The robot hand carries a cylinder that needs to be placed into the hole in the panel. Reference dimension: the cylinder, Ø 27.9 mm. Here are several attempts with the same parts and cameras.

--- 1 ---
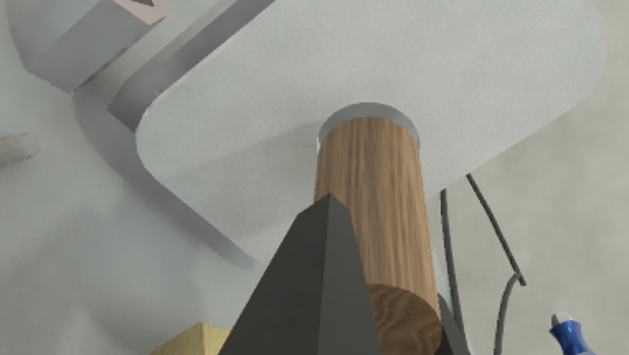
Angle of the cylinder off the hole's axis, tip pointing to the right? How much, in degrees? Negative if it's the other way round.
0
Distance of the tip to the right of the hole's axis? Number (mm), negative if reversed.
0.0

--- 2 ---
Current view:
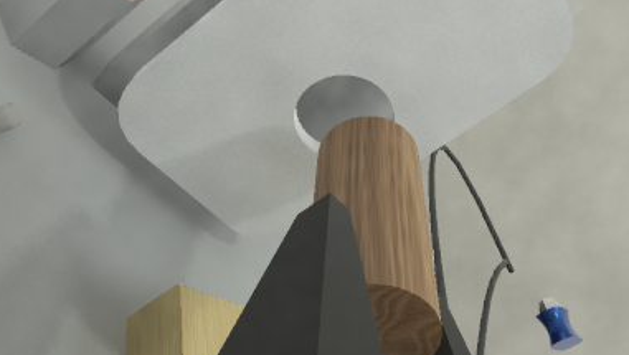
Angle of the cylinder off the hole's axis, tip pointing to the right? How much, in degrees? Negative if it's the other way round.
0
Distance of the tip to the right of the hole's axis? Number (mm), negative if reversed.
6.9

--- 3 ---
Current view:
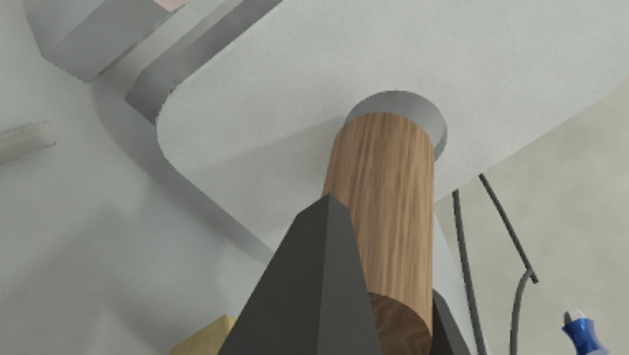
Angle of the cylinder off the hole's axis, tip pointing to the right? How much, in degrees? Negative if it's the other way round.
6
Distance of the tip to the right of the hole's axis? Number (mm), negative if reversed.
-3.5

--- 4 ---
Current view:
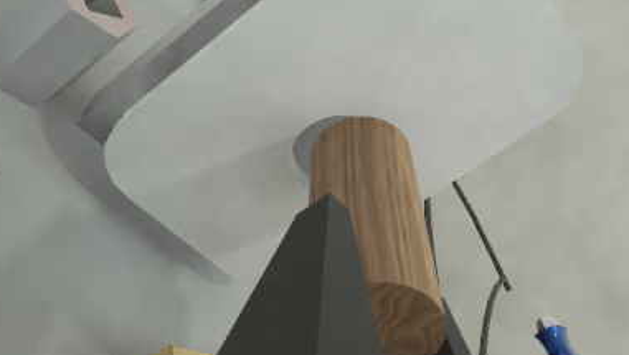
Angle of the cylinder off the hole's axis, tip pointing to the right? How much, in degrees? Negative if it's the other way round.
-2
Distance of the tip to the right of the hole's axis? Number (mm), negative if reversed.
4.8

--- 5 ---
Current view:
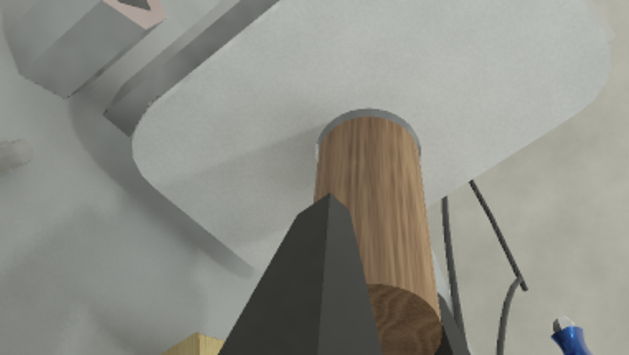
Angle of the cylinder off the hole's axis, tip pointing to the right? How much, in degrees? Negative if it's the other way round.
0
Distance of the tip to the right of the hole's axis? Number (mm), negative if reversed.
0.0

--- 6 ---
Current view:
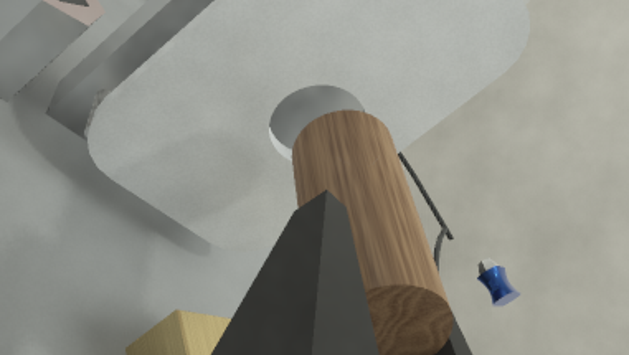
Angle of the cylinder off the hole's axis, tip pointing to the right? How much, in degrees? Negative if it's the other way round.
0
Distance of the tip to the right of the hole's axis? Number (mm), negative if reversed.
5.3

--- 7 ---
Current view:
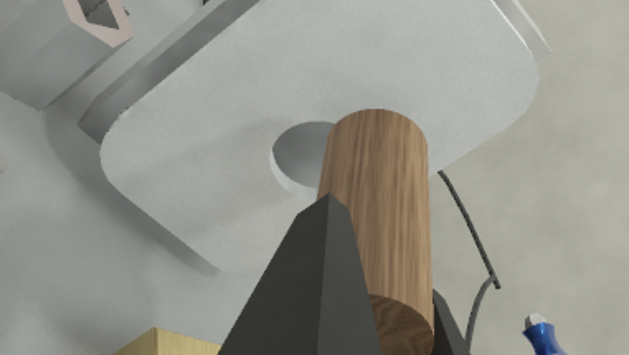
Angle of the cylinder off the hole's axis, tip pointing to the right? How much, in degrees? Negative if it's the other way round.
3
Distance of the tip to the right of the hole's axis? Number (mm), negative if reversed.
16.4

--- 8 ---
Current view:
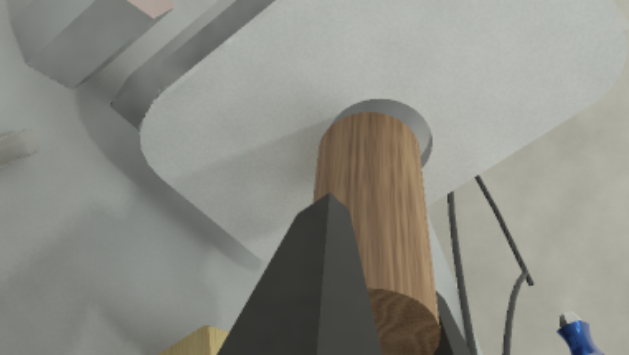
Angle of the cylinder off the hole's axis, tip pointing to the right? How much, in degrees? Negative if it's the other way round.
0
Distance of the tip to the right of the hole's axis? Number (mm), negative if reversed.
-2.9
